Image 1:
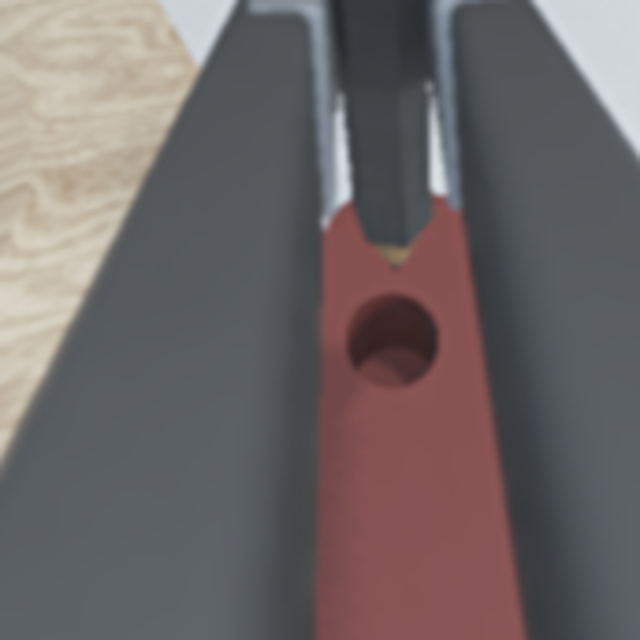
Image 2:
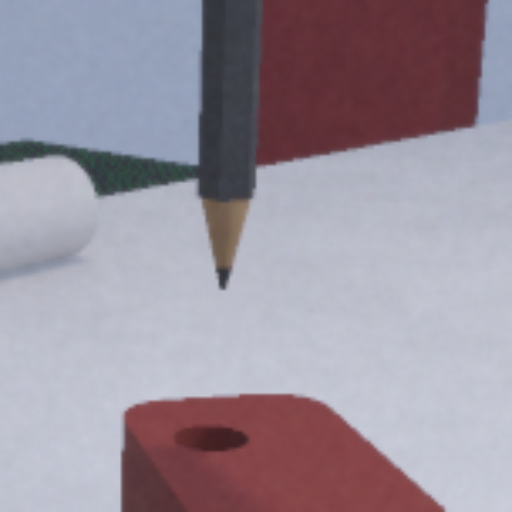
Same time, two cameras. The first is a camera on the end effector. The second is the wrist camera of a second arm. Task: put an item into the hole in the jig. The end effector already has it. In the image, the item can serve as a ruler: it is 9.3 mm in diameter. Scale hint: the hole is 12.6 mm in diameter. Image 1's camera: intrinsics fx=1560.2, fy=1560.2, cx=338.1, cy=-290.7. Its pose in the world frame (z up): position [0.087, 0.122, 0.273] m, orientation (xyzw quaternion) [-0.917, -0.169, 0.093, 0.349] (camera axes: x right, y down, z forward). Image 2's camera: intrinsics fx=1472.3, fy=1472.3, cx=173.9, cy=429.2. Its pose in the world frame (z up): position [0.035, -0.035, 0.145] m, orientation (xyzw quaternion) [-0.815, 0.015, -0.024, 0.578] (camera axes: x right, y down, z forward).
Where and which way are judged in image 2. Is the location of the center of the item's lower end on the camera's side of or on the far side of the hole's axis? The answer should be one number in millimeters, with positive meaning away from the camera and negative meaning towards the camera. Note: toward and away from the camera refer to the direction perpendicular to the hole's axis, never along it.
0.0
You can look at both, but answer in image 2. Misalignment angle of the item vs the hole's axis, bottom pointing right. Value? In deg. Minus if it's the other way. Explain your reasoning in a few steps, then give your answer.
Bottom at (223, 289)
30 mm back along its center line: (229, 96)
If it were straight, that would be at (229, 96)
The difference has a component of 0.0 px left
At about 6.58 px/mm, that's 0.0 / 6.58 = 0.0 mm
Its upper end leans asin(0.0 / 30) = 0° that way
=> 0
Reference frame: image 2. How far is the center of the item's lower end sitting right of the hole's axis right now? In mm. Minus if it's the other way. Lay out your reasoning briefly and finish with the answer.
Bottom at (223, 289), hole at (210, 438)
Gap along the axis ≈ 25.2 mm
Pushed straight in, it lands at (217, 438)
Its miss has a component of 7.1 px right
Scale that way ≈ 6.09 px/mm
Offset = 7.1 / 6.09 = 1.2 mm
=> 1.2
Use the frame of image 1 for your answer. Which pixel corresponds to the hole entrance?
(392, 339)
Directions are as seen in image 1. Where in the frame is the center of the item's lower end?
(395, 265)
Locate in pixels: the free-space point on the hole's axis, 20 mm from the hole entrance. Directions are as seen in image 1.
(387, 279)
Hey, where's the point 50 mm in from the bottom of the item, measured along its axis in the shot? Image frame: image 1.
(382, 54)
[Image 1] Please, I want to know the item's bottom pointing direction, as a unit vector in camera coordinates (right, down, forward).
[0.05, 0.67, 0.74]
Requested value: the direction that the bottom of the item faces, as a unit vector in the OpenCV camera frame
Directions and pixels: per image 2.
[-0.02, 0.94, 0.33]
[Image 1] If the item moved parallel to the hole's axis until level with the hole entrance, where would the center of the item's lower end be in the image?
(400, 343)
